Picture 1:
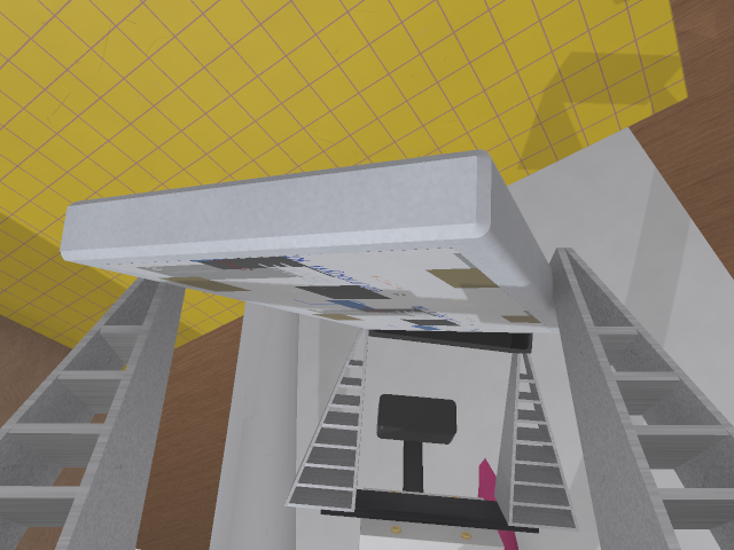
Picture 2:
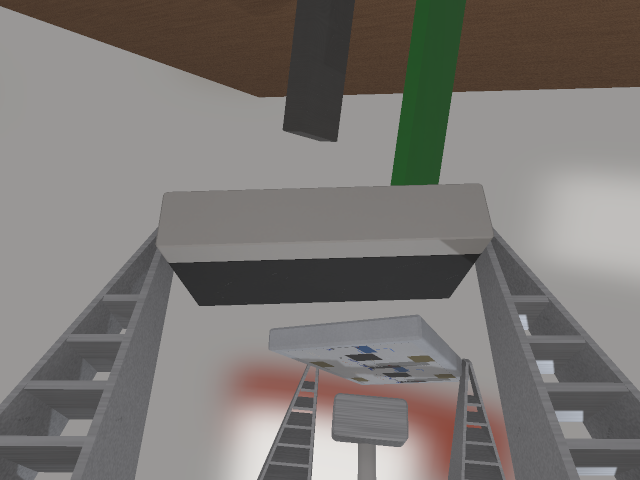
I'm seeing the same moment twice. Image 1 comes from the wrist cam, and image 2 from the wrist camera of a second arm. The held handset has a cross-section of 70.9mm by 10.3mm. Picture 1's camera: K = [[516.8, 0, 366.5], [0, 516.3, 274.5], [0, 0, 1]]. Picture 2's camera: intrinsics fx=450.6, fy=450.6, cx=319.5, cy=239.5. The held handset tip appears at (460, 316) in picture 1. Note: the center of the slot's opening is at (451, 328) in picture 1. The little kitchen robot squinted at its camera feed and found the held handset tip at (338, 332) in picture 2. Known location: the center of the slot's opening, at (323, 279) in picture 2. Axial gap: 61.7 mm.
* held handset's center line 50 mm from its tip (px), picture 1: (409, 294)
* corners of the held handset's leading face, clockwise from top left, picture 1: (371, 305), (566, 305), (567, 330), (370, 326)
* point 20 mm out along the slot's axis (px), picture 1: (458, 326)
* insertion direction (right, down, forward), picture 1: [0.00, 0.14, 0.99]
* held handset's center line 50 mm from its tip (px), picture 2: (376, 354)
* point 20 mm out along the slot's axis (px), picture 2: (323, 302)
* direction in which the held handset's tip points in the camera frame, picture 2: [-0.43, -0.39, -0.81]
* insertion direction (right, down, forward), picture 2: [0.00, -0.47, -0.89]
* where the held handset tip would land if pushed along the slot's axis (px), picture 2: (345, 276)
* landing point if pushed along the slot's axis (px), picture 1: (437, 324)
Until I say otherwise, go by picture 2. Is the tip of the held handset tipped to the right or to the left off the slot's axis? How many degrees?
left, 25°
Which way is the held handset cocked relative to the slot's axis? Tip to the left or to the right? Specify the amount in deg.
left, 25°
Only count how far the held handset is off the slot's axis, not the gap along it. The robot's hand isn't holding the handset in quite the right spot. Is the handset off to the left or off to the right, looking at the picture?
It's off to the right.
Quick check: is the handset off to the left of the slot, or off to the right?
It's off to the right.
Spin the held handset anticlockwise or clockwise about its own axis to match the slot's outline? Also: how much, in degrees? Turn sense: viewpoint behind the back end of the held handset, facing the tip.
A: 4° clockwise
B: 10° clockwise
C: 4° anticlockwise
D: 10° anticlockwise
A
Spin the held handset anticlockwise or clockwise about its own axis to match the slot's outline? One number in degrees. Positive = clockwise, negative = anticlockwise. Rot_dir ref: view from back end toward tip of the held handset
+4
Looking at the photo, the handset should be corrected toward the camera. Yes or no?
Yes
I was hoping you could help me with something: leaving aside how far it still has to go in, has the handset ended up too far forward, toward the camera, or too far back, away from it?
back
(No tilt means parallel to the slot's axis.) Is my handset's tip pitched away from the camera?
No.
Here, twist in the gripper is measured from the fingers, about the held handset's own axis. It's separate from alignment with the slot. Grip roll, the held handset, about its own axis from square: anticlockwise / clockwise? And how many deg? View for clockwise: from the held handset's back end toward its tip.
clockwise, 4°
